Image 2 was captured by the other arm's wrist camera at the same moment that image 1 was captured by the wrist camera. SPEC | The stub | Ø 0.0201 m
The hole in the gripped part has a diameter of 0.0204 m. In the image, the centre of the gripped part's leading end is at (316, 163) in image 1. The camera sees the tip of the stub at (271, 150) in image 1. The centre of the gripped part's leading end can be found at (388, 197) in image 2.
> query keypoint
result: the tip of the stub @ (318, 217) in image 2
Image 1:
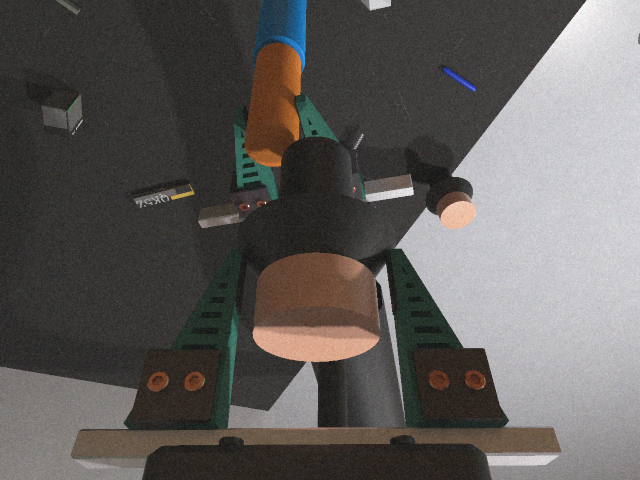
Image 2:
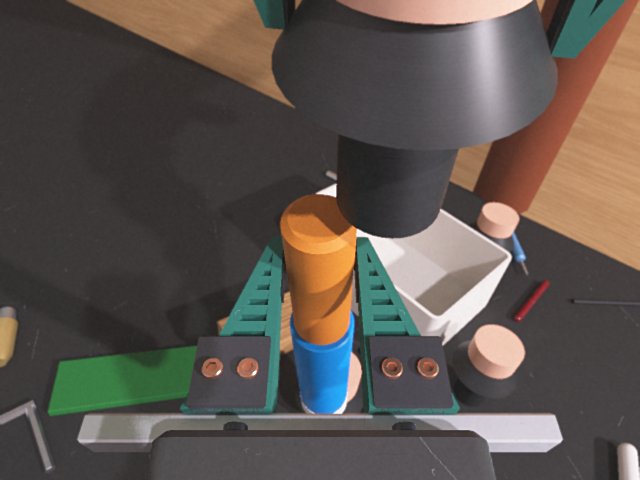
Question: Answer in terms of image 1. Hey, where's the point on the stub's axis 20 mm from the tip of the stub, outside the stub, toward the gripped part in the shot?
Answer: (267, 189)
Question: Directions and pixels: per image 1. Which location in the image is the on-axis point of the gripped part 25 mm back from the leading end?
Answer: (316, 217)
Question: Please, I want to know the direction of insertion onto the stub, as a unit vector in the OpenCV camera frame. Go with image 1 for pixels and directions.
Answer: [-0.01, -0.80, 0.61]
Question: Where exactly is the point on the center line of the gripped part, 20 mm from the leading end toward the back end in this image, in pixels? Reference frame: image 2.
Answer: (398, 131)
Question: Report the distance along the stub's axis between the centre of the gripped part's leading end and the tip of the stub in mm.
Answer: 9.1 mm
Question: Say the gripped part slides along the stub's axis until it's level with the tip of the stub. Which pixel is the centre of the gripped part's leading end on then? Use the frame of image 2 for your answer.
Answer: (384, 221)
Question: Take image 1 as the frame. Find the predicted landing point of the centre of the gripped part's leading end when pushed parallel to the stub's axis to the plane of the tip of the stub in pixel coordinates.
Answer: (316, 146)
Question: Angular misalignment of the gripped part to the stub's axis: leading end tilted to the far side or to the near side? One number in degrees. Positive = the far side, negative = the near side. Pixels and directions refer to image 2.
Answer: 0
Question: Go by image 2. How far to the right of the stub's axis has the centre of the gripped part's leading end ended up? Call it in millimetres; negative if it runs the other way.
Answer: 16.7
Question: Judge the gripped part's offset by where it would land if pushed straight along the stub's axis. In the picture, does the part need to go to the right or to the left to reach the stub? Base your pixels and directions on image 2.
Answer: It needs to go to the left.
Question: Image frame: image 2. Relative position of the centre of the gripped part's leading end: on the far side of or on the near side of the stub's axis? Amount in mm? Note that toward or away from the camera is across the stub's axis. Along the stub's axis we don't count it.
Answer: 0.0 mm
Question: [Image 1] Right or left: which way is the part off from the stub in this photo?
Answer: It's off to the right.
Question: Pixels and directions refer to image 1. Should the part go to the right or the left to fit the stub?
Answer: It should go to the left.
